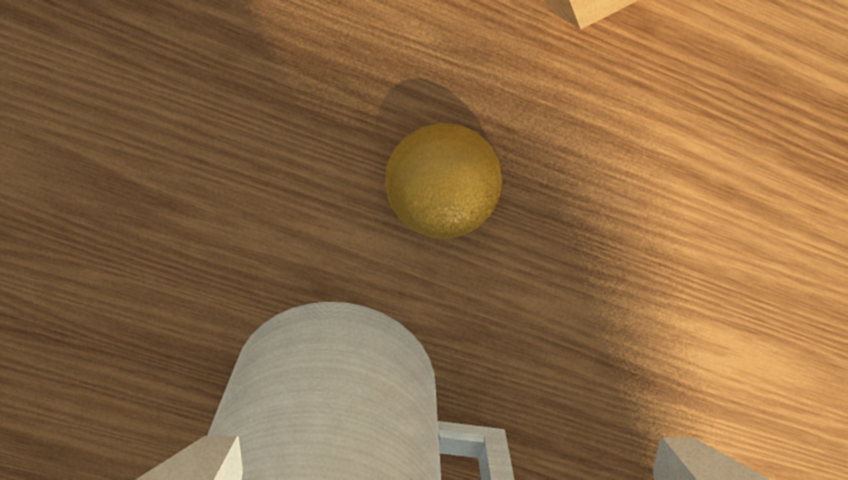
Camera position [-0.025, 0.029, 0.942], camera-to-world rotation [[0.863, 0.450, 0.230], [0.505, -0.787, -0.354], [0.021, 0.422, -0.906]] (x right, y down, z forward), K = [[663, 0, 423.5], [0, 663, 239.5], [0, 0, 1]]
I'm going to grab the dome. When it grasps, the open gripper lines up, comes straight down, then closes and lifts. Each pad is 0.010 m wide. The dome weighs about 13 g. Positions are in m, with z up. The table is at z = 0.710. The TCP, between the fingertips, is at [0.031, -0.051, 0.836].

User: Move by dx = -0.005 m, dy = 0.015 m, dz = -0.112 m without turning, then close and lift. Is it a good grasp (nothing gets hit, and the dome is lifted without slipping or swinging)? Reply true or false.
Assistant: false

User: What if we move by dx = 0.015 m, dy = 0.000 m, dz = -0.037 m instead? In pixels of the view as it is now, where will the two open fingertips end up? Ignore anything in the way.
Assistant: [326, 373] and [653, 375]

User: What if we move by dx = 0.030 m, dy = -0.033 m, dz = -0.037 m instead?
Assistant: [323, 478] and [624, 478]

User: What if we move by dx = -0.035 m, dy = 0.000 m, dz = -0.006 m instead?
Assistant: [85, 365] and [512, 368]

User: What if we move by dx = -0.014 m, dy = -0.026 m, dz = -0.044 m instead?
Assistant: [192, 383] and [506, 385]

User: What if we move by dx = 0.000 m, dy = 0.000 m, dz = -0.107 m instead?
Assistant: [310, 235] and [553, 238]

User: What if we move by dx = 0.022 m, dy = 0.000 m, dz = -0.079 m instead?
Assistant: [361, 302] and [626, 305]
